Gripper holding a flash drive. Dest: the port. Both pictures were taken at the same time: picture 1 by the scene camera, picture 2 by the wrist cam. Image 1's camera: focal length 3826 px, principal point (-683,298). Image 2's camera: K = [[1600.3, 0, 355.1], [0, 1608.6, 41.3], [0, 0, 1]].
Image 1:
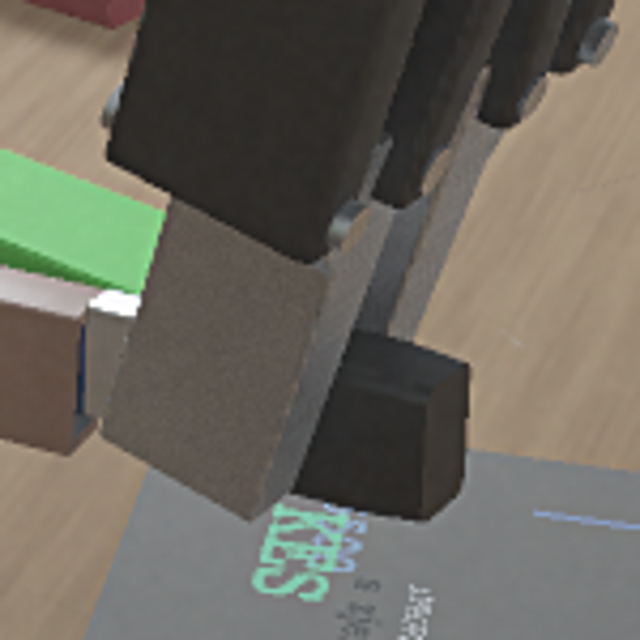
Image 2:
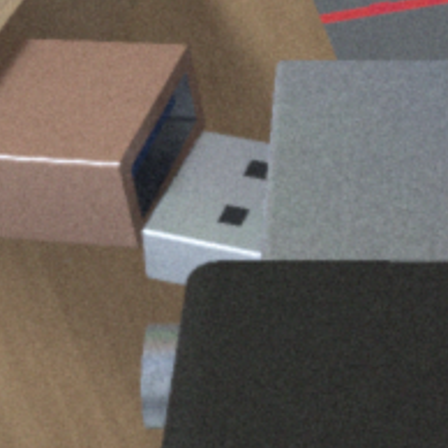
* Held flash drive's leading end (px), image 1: (95,352)
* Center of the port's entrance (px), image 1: (87,373)
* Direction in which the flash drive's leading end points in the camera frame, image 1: [-0.76, -0.22, 0.61]
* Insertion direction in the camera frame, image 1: [-0.83, -0.22, 0.51]
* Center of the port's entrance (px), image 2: (165,143)
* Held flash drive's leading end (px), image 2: (174,201)
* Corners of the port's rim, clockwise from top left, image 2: (186,70), (196,120), (142,221), (129,168)
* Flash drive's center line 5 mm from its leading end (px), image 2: (238,214)
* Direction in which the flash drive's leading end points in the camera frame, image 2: [-0.96, -0.16, 0.23]
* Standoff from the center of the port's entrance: 1.7 mm
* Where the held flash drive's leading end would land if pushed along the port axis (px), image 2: (153,200)
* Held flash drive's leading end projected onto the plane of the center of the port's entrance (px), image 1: (79,348)
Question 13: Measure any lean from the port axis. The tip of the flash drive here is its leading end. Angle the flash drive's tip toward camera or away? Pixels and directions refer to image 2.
away
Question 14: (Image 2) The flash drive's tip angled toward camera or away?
toward
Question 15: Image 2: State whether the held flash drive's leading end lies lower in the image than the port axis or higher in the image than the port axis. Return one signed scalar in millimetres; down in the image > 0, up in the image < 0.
4.2
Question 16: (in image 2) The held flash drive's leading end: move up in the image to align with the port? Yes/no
Yes
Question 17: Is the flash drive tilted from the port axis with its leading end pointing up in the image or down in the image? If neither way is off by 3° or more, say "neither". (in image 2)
Up
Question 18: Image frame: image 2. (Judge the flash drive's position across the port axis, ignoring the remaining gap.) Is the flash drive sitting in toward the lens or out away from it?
in
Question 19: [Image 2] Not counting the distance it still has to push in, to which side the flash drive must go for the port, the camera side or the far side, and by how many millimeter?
To the far side, 1.5 mm.
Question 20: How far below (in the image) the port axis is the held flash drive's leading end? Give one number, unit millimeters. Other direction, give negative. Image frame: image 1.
-2.2
